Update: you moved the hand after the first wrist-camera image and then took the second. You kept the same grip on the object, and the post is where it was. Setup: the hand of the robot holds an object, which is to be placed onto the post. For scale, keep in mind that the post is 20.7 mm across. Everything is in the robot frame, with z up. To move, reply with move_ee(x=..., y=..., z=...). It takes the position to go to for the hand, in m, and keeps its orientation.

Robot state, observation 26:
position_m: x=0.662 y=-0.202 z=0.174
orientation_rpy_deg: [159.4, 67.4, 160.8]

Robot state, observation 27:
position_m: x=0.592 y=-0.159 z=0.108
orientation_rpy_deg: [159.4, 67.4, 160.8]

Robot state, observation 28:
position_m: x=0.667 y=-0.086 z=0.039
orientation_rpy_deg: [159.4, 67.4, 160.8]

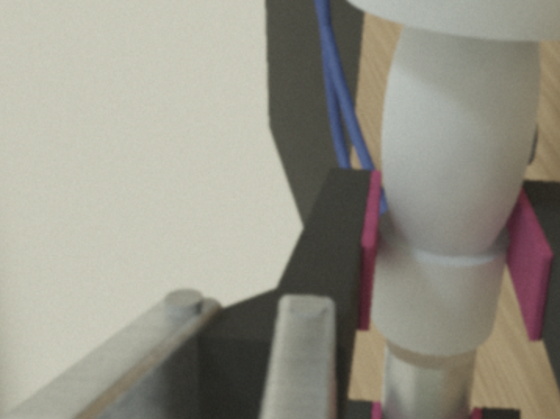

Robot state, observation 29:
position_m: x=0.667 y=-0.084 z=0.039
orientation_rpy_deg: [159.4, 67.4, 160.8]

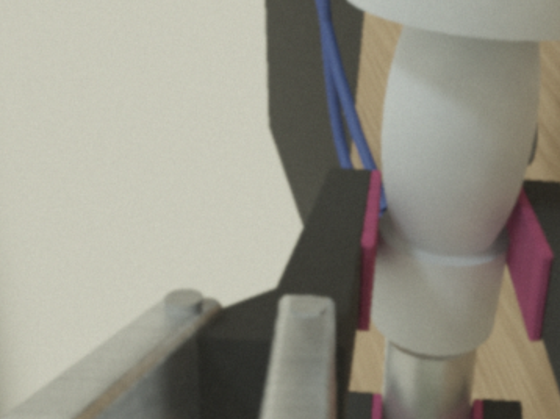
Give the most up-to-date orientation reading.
[159.4, 67.4, 160.8]

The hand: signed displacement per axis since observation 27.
x=0.075 y=0.075 z=-0.069

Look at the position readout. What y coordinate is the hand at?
-0.084 m
